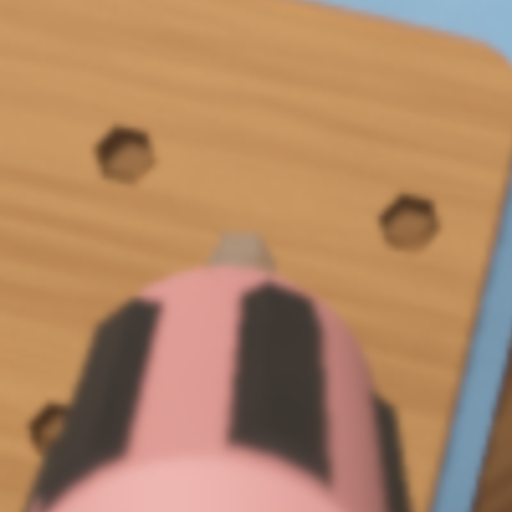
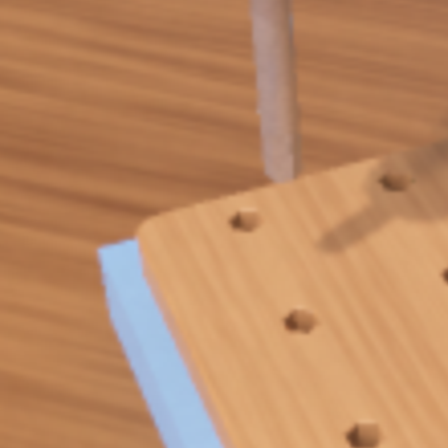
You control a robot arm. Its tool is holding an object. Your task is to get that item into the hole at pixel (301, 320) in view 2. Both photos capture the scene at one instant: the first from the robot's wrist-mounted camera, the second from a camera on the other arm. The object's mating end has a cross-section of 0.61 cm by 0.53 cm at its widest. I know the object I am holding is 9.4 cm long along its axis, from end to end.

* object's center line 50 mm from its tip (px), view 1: (225, 425)
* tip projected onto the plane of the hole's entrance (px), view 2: (293, 272)
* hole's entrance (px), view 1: (125, 156)
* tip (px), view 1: (241, 261)
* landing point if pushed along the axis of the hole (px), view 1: (238, 212)
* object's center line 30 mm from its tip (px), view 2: (271, 18)
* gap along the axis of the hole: 20.7 mm

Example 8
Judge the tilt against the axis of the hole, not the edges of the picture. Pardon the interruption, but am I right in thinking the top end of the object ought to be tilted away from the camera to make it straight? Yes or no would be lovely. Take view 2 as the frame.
Yes

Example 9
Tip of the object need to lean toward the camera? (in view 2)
Yes
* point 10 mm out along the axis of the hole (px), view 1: (121, 176)
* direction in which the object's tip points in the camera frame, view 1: [0.04, 0.01, 1.00]
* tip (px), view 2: (284, 173)

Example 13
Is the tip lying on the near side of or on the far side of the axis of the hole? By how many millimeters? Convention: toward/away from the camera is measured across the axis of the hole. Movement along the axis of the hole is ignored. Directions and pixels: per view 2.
far side, 12.5 mm
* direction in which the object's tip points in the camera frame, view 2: [-0.01, 0.76, 0.65]

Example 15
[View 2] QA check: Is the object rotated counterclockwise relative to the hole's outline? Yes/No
Yes

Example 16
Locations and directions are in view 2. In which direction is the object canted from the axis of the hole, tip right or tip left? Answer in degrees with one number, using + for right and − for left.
-1
